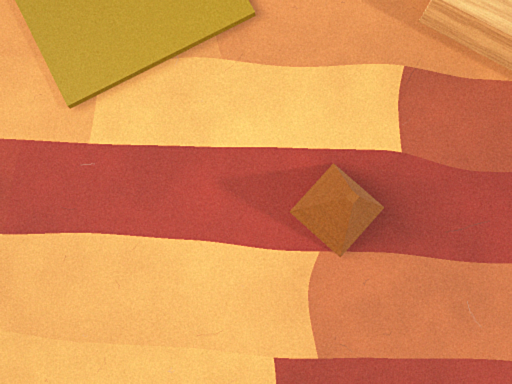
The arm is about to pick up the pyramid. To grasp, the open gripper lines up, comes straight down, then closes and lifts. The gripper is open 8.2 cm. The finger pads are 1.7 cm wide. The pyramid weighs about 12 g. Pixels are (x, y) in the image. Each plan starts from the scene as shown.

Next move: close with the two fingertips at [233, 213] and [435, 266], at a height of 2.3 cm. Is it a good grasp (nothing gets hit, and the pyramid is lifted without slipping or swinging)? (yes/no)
no

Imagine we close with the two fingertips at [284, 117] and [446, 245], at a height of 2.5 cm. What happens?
It's held firmly, and lifts cleanly.

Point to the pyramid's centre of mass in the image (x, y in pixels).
[340, 206]

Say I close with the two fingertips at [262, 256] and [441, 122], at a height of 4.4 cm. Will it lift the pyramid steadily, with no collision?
No.

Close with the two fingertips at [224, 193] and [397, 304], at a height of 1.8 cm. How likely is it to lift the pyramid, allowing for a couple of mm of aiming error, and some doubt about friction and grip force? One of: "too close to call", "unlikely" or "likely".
unlikely

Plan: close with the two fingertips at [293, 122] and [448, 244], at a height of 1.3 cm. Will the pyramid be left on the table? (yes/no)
no

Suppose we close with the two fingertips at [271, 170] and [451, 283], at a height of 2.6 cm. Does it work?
Yes.
